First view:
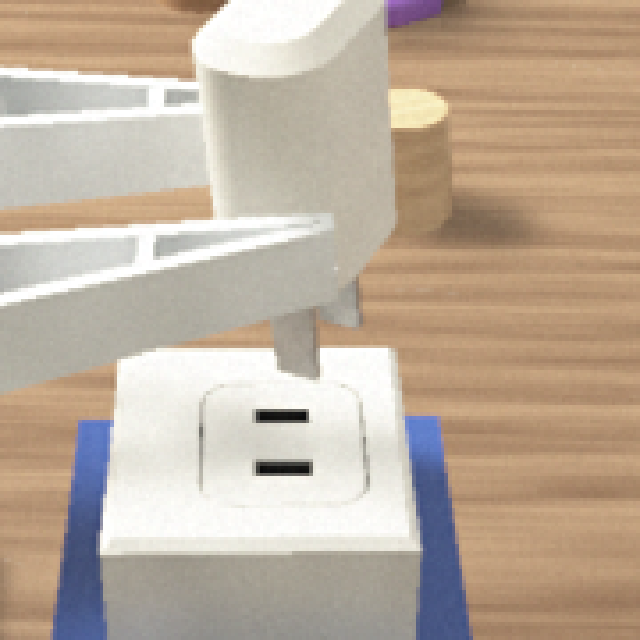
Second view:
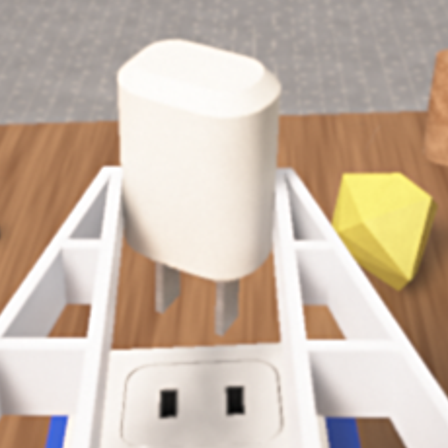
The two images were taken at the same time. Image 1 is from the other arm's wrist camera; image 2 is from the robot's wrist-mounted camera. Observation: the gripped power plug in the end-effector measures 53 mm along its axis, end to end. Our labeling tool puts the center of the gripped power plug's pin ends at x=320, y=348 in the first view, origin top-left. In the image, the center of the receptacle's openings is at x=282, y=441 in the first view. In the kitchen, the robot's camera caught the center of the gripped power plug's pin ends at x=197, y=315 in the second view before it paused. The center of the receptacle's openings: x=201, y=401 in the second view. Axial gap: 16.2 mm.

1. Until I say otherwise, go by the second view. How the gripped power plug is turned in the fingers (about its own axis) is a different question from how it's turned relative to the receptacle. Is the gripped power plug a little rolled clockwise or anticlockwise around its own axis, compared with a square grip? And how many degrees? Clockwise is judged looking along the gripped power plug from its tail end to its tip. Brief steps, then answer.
Across its tip, its midline runs from x=164, y=302 to x=230, y=327
Square in the fingers, that would run from x=159, y=314 to x=234, y=315
So it's rolled about 29° clockwise
So: 29° clockwise
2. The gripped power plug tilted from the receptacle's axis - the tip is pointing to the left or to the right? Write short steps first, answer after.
Tip at x=197, y=315
50 mm back along its center line: x=198, y=82
If it were straight, that would be at x=179, y=71
The difference has a component of 18.3 px to the right
At about 6.0 px/mm, that's 18.3 / 6.0 = 3.1 mm
Its tail end leans asin(3.1 / 50) = 4° that way, so its tip points to the left
So: Left
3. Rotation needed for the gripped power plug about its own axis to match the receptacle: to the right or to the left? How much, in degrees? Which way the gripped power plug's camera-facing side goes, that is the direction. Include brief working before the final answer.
Across its tip, its midline runs from x=164, y=302 to x=230, y=327
Matched to the receptacle, that would run from x=159, y=314 to x=234, y=315
So it's rolled about 29° to the left
So: 29° right
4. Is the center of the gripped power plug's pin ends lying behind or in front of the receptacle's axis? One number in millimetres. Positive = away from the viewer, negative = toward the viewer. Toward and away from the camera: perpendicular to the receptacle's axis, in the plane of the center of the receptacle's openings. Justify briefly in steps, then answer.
The second view: tip at x=197, y=315, receptacle at x=201, y=401
The first view: tip at x=320, y=348, receptacle at x=282, y=441
Let g be the gap along the axis, d the offset away from the second view's camera, and s the offset to the right in the second view
s ≈ 0.3 mm
In the second view it looks 15.8 mm out along the axis: 0.77 g + 0.64 d = 15.8
In the first view it looks 5.3 mm across the axis (right is positive): 1.0 d + 0.07 s = 5.3
Solving: g = 16.1 mm, d = 5.3 mm
So: 5.3
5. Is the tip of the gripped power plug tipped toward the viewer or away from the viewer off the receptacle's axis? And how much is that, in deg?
5° away
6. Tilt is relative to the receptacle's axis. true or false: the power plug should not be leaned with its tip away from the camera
true
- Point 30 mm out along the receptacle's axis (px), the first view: x=282, y=264
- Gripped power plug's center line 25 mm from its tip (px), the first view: x=306, y=198
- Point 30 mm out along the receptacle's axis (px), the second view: x=192, y=269
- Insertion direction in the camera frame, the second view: [0.05, 0.90, 0.43]
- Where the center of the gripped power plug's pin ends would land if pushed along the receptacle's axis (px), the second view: x=202, y=383
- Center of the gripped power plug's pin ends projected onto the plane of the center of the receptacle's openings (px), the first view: x=318, y=441
